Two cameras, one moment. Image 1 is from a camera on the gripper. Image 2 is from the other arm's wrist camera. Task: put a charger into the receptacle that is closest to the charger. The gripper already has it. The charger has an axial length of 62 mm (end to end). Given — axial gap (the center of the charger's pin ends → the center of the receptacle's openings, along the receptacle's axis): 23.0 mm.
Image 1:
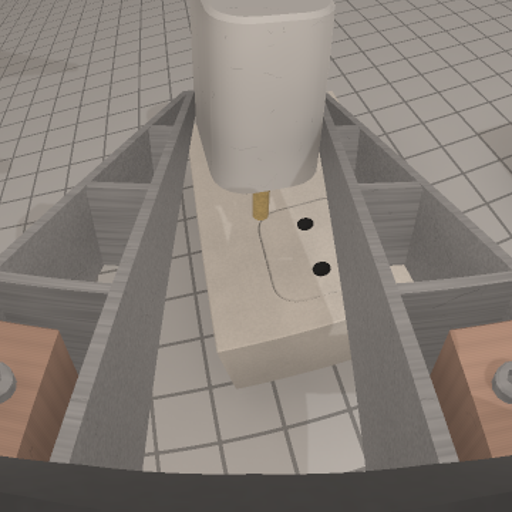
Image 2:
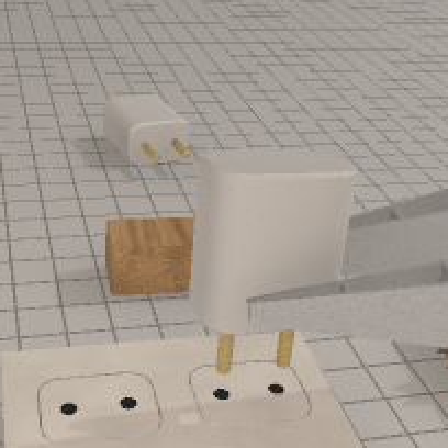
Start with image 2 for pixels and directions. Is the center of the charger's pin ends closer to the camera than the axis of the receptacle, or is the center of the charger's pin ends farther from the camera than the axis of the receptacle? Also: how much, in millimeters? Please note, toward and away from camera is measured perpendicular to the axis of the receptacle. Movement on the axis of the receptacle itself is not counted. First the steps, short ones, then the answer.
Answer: Image 2: tip at [253, 368], receptacle at [249, 391]
Image 1: tip at [251, 192], receptacle at [313, 245]
Let g be the gap along the axis, d the offset away from image 2's camera, and s the offset to the right in image 2
s ≈ 0.0 mm
In image 2 it looks 7.0 mm out along the axis: 0.75 g + 0.66 d = 7.0
In image 1 it looks -15.1 mm across the axis (right is positive): 0.97 d - 0.24 s = -15.1
Solving: g = 23.0 mm, d = -15.6 mm
Answer: closer, 15.6 mm
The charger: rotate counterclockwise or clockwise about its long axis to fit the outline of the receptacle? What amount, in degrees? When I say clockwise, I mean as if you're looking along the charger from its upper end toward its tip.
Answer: clockwise, 4°
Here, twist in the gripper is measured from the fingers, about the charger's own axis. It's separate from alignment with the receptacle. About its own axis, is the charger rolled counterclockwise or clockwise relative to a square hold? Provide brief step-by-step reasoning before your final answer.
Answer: Across its tip, its midline runs from [216, 371] to [288, 364]
Square in the fingers, that would run from [214, 366] to [291, 369]
So it's rolled about 15° counterclockwise
Answer: counterclockwise
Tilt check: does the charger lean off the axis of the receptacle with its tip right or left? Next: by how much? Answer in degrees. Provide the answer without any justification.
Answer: right, 2°
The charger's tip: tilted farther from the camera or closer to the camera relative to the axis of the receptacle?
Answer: closer
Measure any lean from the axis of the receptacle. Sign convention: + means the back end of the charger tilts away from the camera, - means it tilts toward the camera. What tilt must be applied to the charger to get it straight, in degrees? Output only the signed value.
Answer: -11
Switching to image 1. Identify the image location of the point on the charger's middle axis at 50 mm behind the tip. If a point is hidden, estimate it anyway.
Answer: [255, 30]
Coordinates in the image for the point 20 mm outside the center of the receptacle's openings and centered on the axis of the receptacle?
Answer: [306, 201]
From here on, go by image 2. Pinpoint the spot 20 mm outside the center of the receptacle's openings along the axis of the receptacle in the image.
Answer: [257, 344]
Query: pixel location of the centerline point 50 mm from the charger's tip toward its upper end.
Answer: [272, 204]
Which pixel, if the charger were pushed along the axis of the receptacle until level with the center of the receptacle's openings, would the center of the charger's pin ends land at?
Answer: [243, 423]
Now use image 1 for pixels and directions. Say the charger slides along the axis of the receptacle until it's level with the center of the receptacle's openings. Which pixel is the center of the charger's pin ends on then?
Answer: [264, 243]
